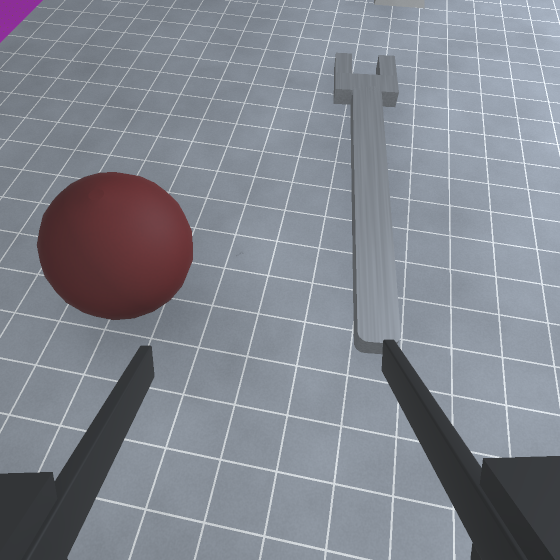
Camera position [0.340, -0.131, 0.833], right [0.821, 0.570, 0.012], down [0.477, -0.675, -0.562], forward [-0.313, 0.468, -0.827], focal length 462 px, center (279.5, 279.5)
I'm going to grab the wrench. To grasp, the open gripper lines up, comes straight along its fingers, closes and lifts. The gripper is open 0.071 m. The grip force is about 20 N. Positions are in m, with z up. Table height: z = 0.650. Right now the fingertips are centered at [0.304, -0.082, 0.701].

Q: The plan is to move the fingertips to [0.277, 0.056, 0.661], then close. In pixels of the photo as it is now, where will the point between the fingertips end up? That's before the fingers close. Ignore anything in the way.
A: [376, 169]

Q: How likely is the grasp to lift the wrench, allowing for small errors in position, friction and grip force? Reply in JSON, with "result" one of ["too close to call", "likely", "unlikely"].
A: {"result": "likely"}

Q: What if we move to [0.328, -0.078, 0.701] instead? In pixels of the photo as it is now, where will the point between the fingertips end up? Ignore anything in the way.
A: [341, 389]

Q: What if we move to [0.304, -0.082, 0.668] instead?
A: [269, 394]
